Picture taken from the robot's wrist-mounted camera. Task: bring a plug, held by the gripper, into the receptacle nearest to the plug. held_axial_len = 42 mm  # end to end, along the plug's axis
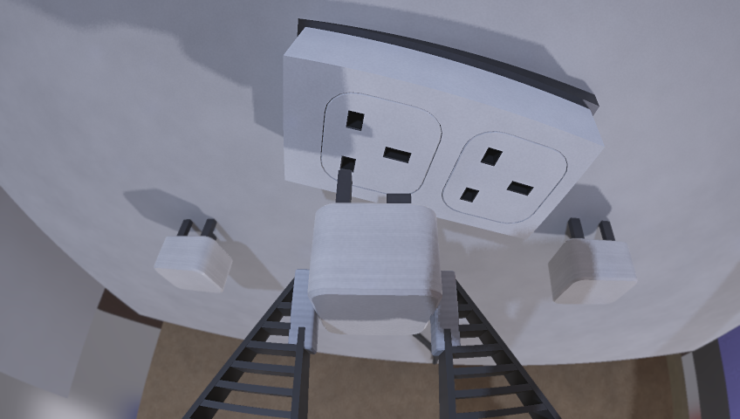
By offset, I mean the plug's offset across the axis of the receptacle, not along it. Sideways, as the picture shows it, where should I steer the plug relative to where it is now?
Further left
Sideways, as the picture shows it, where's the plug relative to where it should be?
Too far right
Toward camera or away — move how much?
3 mm toward the camera.
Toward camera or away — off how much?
3 mm away from the camera.
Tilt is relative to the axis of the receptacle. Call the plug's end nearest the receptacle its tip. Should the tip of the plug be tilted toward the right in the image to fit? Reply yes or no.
yes
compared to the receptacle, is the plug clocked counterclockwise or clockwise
counterclockwise
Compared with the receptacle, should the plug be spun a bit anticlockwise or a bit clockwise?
clockwise
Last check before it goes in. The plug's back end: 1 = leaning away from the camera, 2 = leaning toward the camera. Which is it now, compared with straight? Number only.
1
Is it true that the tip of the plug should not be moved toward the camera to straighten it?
Yes
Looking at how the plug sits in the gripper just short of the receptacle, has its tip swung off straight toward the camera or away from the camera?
Its tip has swung 4° toward the camera.
